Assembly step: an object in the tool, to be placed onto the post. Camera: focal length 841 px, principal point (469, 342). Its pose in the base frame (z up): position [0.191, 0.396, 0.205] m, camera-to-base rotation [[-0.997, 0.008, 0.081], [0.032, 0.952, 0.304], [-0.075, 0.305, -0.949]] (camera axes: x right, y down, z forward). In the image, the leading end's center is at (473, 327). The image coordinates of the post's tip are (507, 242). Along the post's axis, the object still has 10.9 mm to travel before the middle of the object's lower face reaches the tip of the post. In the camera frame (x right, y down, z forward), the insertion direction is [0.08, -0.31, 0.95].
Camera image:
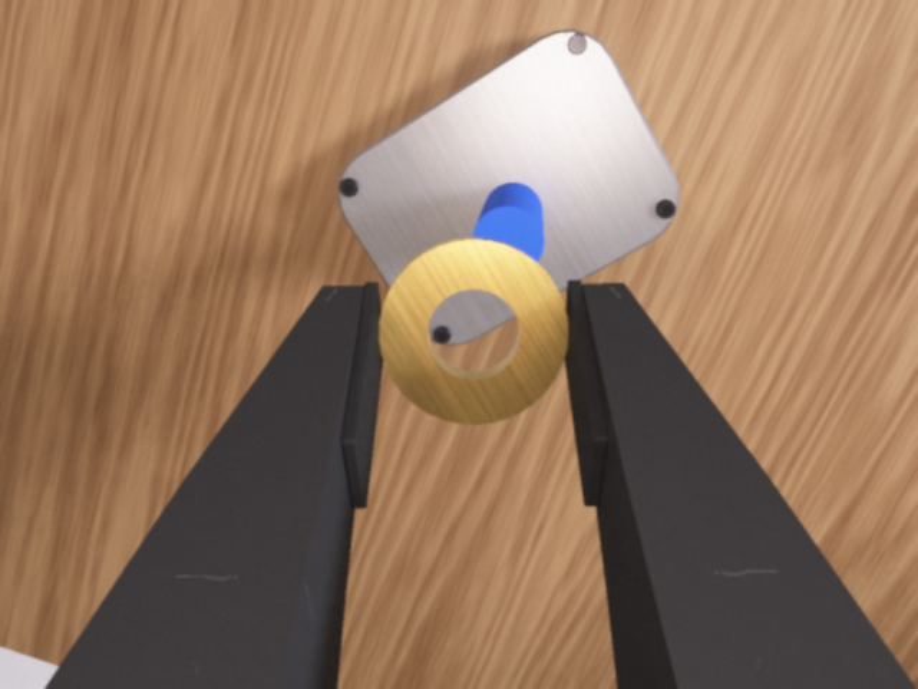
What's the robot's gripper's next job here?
Tilt the object's back end 4.6° left and 4.2° down in the image, pivoting on its leading end. Move the object 5.8 mm right and 13.8 mm up in the image. Then push it straight on.
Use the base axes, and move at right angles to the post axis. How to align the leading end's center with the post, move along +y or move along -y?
-y
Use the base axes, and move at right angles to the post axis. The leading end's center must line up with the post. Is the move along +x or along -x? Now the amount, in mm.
-x, 6.2 mm
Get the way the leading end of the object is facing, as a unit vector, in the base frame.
[0.08, 0.07, -0.99]
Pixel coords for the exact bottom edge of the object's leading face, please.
(473, 414)
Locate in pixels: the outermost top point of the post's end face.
(508, 206)
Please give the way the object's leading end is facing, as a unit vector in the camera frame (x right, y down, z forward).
[-0.01, -0.24, 0.97]
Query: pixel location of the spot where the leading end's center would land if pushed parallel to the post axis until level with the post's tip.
(477, 311)
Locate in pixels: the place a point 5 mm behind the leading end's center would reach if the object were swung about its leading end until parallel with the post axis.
(471, 335)
